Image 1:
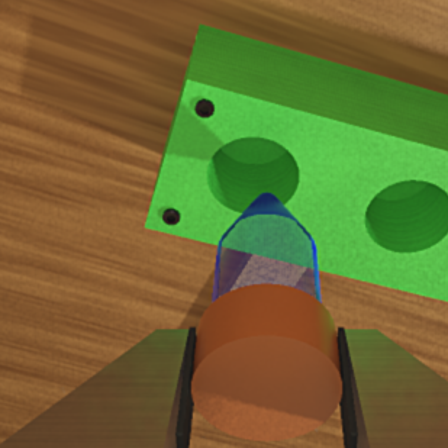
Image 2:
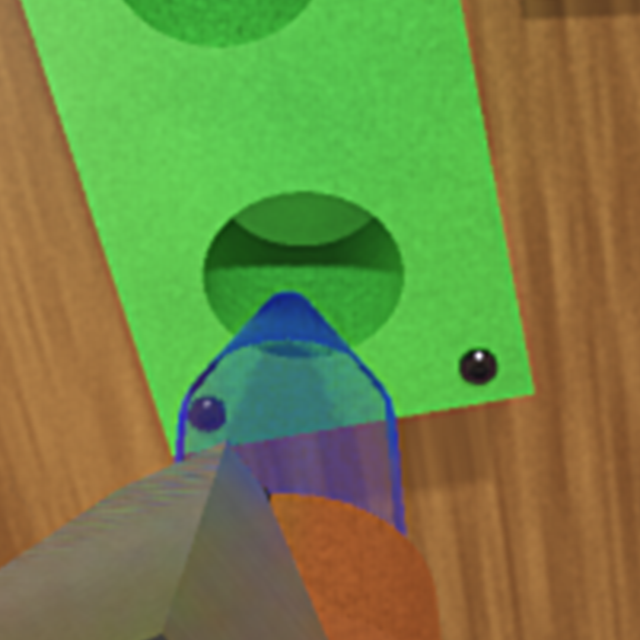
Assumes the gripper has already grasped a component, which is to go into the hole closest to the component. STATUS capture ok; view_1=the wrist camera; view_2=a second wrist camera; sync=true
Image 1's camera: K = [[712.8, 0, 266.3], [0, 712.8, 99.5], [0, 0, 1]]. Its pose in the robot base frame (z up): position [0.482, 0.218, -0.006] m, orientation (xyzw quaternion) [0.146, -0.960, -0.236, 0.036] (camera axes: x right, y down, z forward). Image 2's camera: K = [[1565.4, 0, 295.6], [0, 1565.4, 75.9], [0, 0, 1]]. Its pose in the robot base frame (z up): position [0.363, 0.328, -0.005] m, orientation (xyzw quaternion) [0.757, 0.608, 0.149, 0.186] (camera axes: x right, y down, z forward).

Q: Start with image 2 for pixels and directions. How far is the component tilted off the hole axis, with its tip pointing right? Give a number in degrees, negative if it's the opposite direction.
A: 0.0
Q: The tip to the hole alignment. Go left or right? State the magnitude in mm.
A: 2 mm right
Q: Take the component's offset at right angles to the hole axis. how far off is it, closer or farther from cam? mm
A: closer, 3 mm
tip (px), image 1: [266, 201]
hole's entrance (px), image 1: [253, 176]
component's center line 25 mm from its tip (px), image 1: [266, 279]
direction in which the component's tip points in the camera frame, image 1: [0.00, -0.46, 0.89]
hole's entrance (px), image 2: [303, 277]
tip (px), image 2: [288, 311]
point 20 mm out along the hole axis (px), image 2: [304, 397]
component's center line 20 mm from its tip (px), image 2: [287, 443]
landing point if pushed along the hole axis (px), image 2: [288, 256]
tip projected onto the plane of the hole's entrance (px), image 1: [266, 176]
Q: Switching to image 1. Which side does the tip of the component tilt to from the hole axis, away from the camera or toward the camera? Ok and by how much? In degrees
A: 0.0°
